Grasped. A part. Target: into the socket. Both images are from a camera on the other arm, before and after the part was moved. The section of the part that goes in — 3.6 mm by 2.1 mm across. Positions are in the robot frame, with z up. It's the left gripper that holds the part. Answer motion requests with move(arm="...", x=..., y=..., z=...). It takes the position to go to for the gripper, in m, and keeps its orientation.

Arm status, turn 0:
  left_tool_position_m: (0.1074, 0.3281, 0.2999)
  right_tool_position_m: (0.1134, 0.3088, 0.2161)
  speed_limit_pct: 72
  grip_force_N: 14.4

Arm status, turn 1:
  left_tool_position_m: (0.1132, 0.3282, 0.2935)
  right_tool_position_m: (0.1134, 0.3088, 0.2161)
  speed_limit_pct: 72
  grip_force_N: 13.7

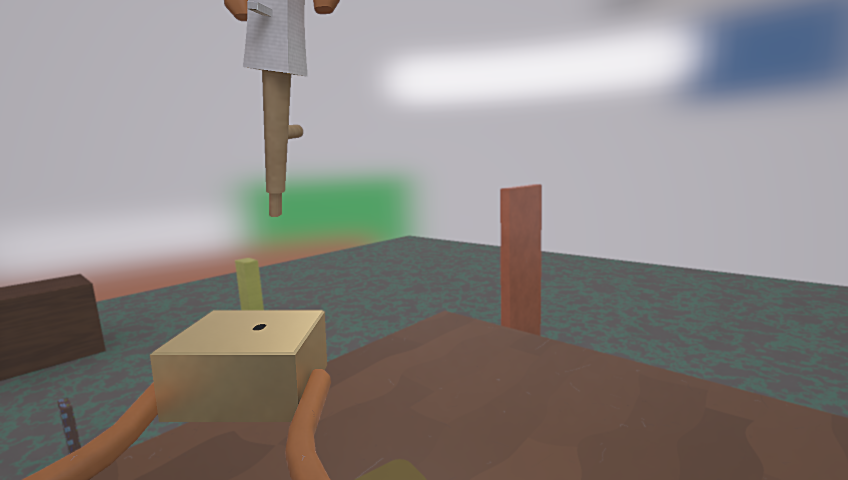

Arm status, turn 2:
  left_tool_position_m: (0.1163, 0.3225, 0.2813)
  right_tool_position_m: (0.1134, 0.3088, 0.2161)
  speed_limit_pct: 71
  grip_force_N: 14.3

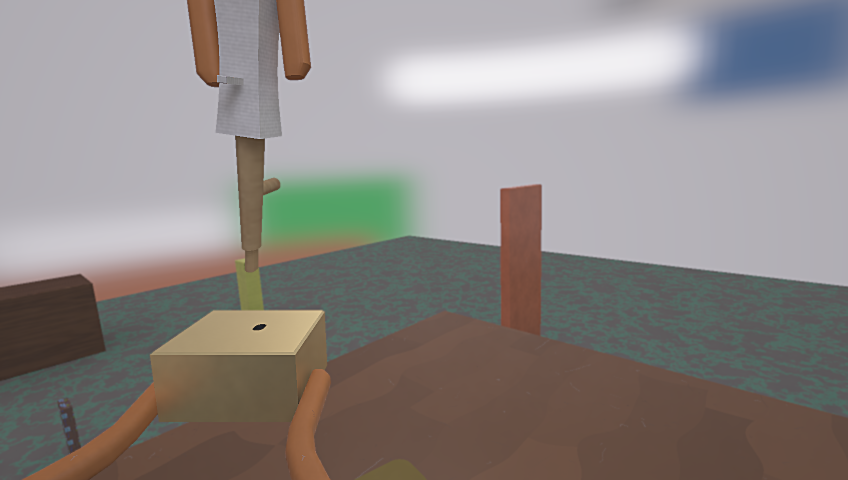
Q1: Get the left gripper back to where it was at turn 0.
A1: move(arm="left", x=0.1074, y=0.3281, z=0.2999)

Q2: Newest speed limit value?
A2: 71%
